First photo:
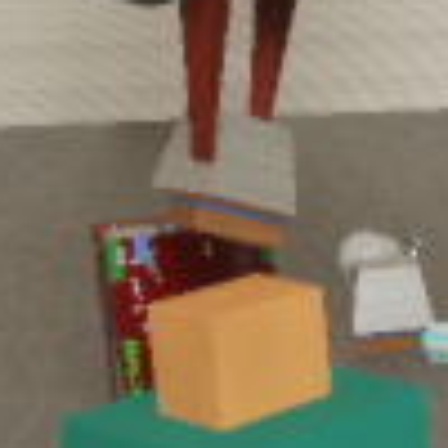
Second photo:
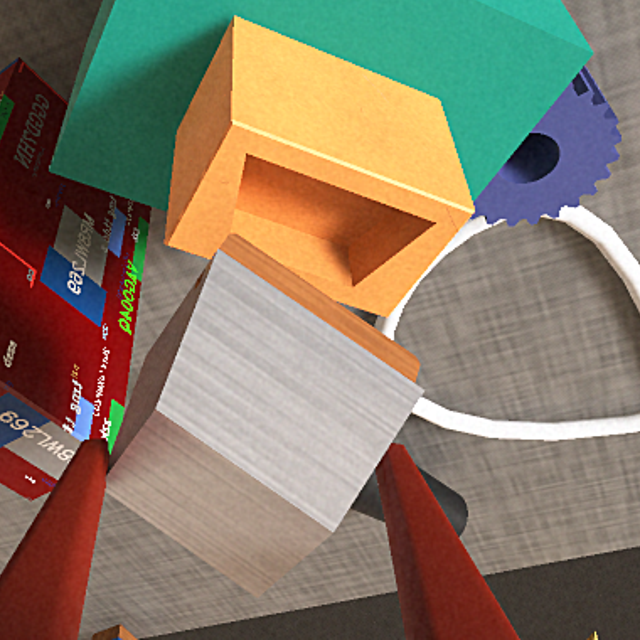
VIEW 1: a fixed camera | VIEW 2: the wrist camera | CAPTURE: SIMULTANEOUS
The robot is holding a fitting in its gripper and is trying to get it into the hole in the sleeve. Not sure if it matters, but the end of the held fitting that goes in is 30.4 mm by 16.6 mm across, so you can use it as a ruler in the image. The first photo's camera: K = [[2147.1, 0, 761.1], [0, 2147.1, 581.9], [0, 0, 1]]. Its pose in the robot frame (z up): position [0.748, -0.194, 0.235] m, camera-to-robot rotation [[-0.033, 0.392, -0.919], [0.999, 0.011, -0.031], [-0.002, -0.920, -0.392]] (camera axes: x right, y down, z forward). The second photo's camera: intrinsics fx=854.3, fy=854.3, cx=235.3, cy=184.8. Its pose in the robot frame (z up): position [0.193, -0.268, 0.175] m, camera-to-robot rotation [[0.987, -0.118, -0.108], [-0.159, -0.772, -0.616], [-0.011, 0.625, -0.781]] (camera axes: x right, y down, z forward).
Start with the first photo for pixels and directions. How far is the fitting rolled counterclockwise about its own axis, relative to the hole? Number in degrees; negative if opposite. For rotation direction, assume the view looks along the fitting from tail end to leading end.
-2
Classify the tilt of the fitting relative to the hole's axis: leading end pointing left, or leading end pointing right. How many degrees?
left, 15°
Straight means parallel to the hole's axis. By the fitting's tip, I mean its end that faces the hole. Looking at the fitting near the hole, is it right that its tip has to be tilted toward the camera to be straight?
No
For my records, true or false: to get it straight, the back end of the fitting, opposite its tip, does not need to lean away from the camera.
True
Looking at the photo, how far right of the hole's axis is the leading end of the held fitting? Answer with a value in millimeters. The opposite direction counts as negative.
-3
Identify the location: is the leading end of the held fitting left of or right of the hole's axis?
left
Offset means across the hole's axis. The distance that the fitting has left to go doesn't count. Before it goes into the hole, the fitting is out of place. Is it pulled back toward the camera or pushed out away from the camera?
Pushed out
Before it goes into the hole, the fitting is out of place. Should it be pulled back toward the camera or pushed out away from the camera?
Pulled back
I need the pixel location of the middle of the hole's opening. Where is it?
(235, 295)
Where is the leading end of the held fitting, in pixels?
(218, 235)
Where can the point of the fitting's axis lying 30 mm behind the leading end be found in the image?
(237, 124)
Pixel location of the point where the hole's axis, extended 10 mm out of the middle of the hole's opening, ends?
(231, 259)
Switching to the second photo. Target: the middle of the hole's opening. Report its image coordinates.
(316, 229)
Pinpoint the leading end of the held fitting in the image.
(297, 328)
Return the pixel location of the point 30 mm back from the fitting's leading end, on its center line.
(215, 494)
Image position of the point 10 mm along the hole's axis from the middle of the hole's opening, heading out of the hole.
(321, 277)
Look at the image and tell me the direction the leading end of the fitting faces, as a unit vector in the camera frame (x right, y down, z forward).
[0.36, -0.48, 0.80]
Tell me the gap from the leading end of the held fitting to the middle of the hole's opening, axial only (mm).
15 mm
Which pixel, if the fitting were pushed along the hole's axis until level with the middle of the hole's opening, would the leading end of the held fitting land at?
(292, 252)
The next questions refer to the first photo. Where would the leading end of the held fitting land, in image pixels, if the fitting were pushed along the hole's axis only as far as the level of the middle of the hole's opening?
(223, 291)
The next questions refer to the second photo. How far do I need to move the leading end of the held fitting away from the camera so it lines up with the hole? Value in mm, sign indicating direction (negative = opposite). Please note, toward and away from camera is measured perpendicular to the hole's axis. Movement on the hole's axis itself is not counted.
-4
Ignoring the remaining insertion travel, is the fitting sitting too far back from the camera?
Yes.
